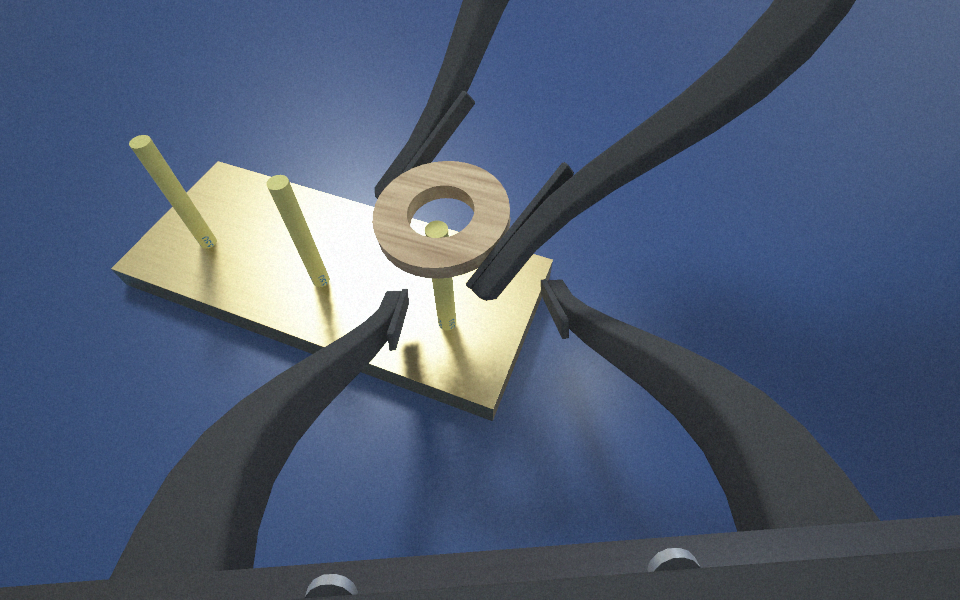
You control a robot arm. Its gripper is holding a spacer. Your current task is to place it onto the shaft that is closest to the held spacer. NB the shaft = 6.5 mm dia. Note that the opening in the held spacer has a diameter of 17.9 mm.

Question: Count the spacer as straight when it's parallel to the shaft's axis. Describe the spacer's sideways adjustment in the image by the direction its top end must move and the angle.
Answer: Right, 4°

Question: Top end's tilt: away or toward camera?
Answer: toward

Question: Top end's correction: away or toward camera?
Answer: away

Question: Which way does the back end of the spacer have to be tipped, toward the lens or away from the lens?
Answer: Away from the lens

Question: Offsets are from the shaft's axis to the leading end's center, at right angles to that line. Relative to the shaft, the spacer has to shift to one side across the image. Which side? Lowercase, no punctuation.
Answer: left

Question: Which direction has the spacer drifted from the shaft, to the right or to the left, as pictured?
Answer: It has drifted to the right.

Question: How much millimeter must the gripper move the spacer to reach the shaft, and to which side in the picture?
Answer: 2.0 mm to the left
